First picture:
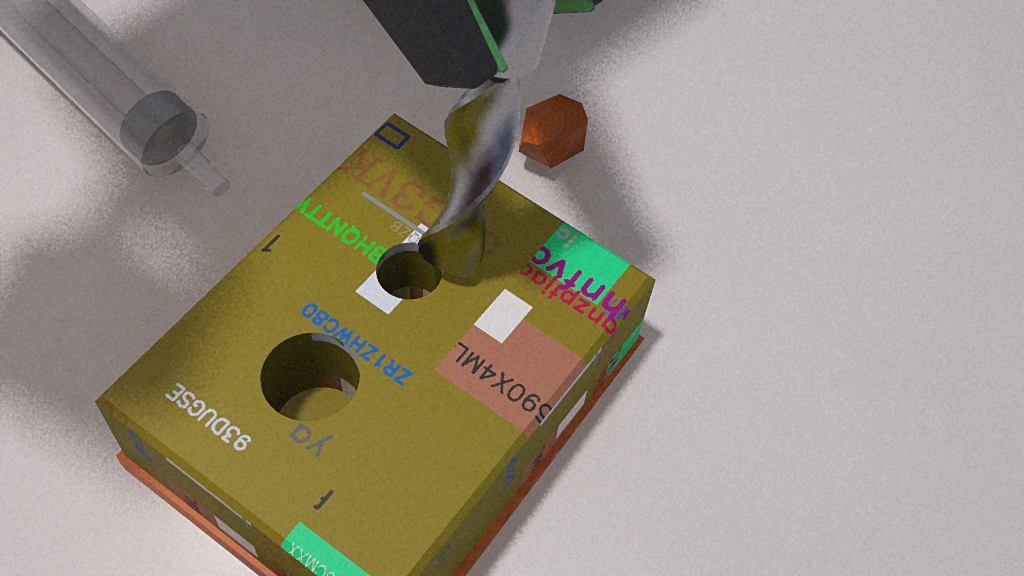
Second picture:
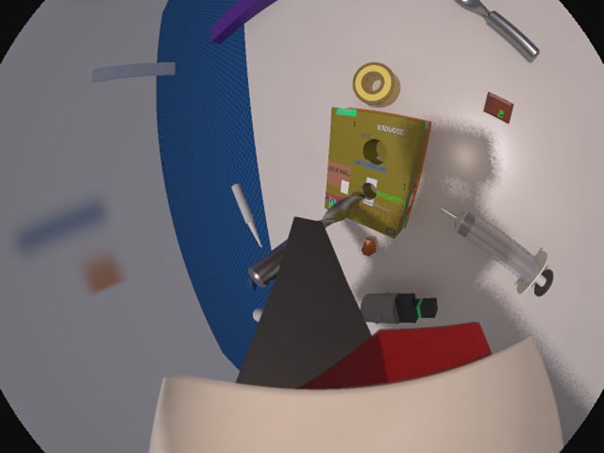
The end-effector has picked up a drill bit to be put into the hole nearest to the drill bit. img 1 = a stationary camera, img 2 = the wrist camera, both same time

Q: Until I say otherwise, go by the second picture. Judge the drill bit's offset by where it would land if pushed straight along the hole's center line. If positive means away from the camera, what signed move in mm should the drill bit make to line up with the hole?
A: -7.4 mm
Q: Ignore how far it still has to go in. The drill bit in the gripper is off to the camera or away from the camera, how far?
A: Away from the camera, 7.4 mm.
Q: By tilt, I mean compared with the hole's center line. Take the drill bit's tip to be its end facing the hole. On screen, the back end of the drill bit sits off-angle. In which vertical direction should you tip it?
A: Up
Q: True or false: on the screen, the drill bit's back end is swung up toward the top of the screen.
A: False
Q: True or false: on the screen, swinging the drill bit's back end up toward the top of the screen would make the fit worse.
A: False
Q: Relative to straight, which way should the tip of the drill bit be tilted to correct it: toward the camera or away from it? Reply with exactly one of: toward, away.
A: away
